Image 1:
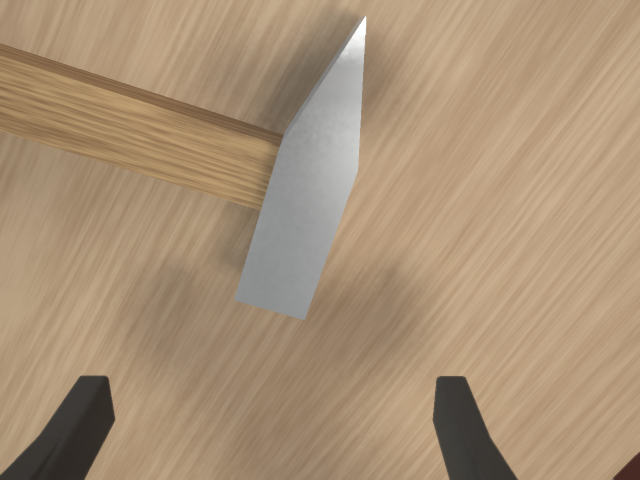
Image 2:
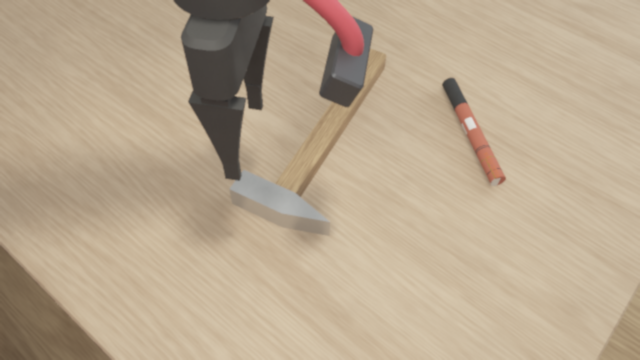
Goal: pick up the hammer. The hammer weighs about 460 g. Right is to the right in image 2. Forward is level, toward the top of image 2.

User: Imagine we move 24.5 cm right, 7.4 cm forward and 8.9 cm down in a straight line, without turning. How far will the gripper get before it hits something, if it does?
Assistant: About 24.6 cm
